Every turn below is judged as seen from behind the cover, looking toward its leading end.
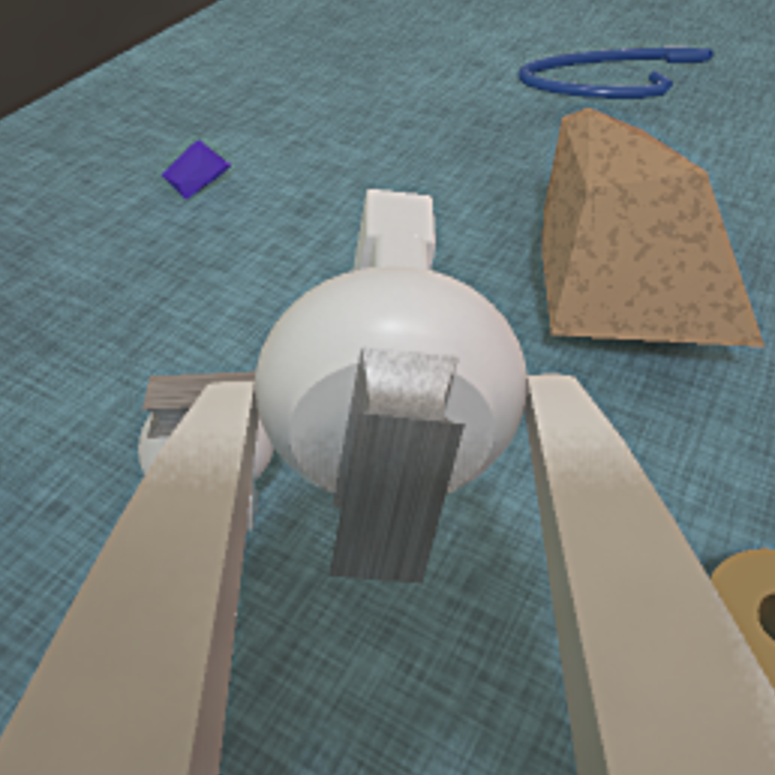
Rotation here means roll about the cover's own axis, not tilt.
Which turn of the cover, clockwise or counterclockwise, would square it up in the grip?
counterclockwise

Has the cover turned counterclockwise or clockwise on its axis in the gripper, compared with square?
clockwise
